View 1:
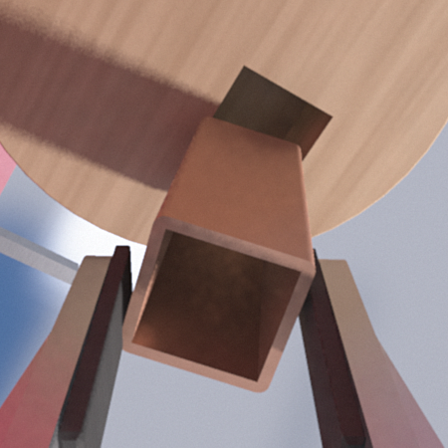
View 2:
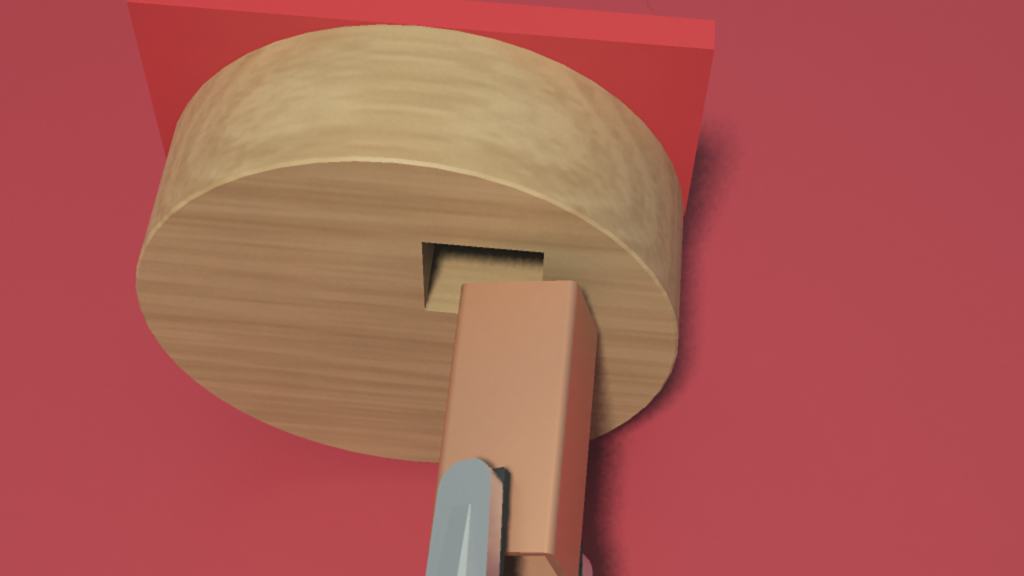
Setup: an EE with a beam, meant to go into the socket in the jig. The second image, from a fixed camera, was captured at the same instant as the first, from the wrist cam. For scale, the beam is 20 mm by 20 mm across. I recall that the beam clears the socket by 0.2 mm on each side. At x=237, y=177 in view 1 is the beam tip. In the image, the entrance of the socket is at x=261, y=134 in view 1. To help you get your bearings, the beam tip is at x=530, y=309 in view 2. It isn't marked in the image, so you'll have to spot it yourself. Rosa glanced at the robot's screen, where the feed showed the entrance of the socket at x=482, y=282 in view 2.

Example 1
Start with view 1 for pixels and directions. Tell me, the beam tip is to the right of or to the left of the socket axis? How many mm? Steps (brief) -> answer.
Tip at x=237, y=177, socket at x=261, y=134
Gap along the axis ≈ 4.4 mm
Pushed straight in, it lands at x=236, y=168
Its miss has a component of 29.9 px to the left
Scale that way ≈ 5.0 px/mm
Offset = 29.9 / 5.0 = 6.0 mm
So: left, 6.0 mm
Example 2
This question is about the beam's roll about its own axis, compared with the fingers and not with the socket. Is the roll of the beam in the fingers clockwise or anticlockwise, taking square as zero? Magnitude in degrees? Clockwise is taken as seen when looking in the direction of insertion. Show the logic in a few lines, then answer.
Across its tip, its midline runs from x=188, y=161 to x=285, y=192
Square in the fingers, that would run from x=186, y=174 to x=288, y=179
So it's rolled about 16° clockwise
So: clockwise, 16°
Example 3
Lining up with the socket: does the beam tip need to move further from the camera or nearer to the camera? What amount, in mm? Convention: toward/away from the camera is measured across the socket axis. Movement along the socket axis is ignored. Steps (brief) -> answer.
View 1: tip at x=237, y=177, socket at x=261, y=134
View 2: tip at x=530, y=309, socket at x=482, y=282
Let g be the gap along the axis, d the offset away from view 1's camera, and s the offset to the right in view 1
s ≈ -6.0 mm
In view 1 it looks 7.1 mm out along the axis: 0.35 g + 0.94 d + 0.07 s = 7.1
In view 2 it looks 3.6 mm out along the axis: 0.82 g - 0.39 d - 0.41 s = 3.6
Solving: g = 4.4 mm, d = 6.4 mm
So: nearer, 6.4 mm
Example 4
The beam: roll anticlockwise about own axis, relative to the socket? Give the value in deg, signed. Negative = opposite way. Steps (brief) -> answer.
Across its tip, its midline runs from x=188, y=161 to x=285, y=192
Matched to the socket, that would run from x=193, y=151 to x=280, y=202
So it's rolled about 14° anticlockwise
So: 14
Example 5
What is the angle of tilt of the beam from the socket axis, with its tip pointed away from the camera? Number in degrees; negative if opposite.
4
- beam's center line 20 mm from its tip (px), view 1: x=229, y=219
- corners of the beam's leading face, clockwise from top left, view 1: x=202, y=114, x=302, y=146, x=269, y=236, x=174, y=206
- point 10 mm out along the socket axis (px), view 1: x=265, y=153
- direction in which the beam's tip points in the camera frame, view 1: [0.09, -0.31, 0.95]
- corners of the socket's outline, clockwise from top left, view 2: x=421, y=241, x=544, y=252, x=540, y=320, x=424, y=310
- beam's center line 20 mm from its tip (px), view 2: x=519, y=417
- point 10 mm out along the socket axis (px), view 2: x=476, y=331
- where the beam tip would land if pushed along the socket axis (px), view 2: x=533, y=288
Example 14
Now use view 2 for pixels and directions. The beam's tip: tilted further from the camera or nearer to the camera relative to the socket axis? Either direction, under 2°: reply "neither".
nearer
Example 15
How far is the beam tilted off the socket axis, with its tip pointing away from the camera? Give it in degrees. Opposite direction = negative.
-7
